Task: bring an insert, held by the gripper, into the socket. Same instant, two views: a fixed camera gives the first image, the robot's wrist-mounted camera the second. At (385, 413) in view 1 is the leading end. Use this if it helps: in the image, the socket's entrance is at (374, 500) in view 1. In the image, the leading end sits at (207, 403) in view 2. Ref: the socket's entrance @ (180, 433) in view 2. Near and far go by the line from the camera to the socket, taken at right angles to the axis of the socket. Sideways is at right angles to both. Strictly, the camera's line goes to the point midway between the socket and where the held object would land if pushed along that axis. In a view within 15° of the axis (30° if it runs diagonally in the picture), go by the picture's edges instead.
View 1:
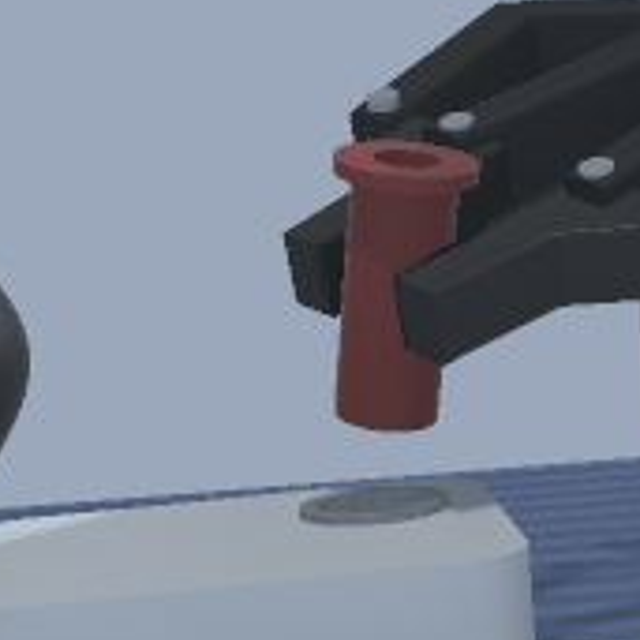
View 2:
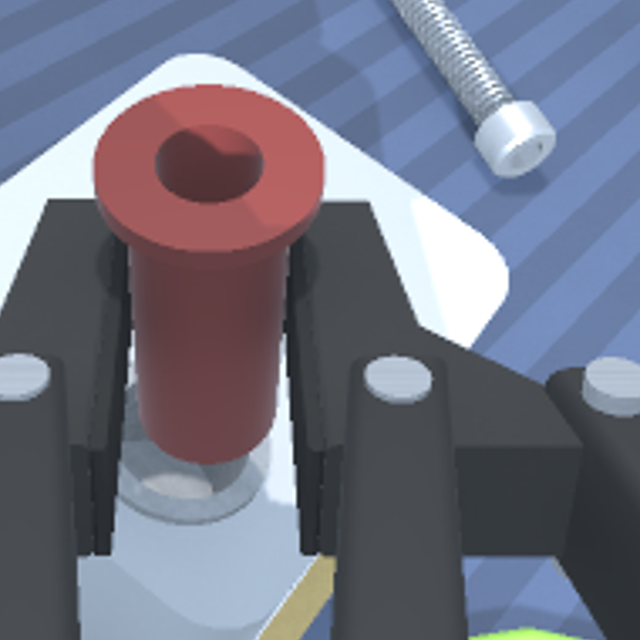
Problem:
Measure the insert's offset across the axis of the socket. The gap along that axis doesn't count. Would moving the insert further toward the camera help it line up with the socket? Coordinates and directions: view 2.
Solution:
No
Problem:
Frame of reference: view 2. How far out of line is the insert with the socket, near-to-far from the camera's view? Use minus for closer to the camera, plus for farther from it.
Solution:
-3.0 mm
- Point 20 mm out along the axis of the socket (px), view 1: (361, 346)
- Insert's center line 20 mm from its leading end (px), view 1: (398, 263)
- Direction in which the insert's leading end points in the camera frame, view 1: [-0.07, 0.91, 0.42]
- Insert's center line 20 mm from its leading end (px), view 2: (208, 271)
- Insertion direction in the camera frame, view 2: [-0.27, 0.64, 0.71]
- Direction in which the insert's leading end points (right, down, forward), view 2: [-0.02, 0.68, 0.74]
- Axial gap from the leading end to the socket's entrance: 10.9 mm
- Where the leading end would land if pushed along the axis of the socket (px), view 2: (180, 460)
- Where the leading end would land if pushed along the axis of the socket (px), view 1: (392, 496)
